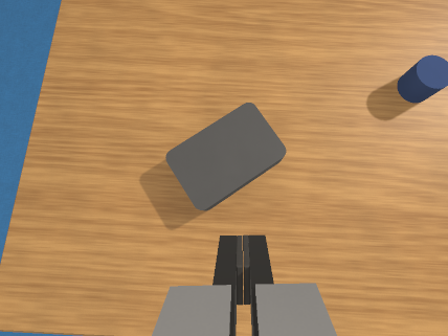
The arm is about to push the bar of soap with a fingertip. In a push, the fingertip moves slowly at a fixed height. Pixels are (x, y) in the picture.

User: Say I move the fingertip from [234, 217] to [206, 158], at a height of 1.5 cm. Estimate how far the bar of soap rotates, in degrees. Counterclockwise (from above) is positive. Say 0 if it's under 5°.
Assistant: -38
